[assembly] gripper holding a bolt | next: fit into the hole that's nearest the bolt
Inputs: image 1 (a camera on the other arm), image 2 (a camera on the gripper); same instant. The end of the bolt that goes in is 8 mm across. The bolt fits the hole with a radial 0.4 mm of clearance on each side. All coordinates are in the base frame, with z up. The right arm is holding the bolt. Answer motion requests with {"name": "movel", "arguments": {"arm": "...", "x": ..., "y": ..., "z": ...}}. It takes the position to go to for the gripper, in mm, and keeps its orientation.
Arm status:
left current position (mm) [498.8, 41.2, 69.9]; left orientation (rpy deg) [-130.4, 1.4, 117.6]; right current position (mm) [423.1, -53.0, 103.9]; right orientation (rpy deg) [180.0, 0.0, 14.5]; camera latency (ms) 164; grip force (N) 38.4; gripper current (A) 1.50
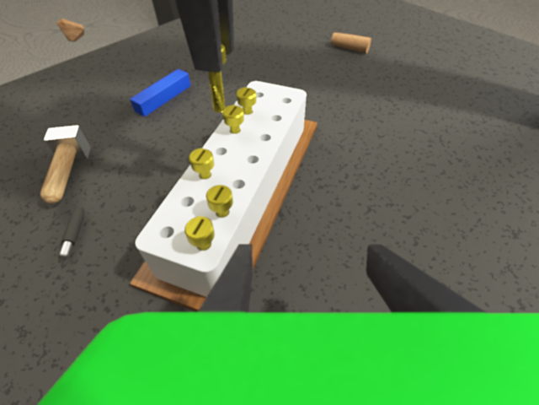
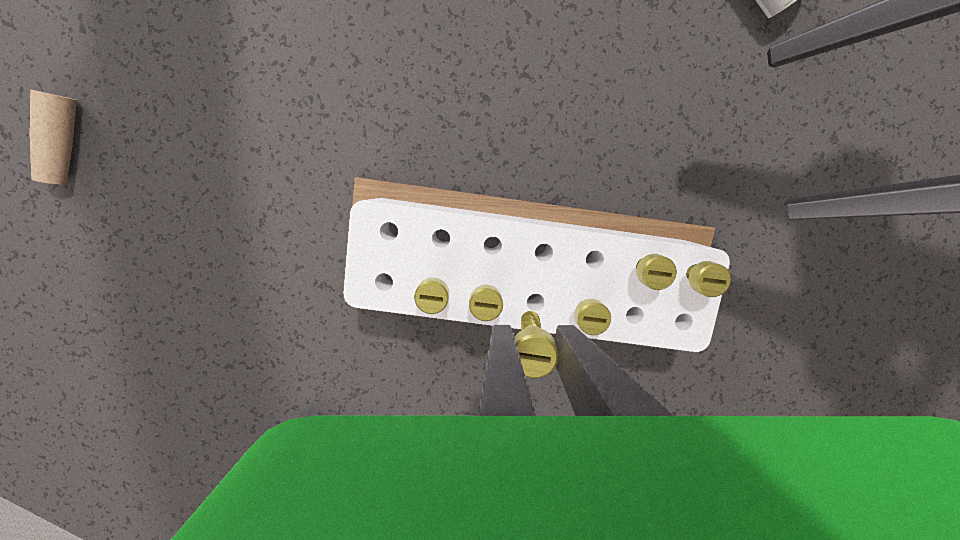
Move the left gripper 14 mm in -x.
{"name": "movel", "arguments": {"arm": "left", "x": 484.8, "y": 41.2, "z": 69.9}}
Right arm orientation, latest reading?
[180.0, 0.0, 14.5]
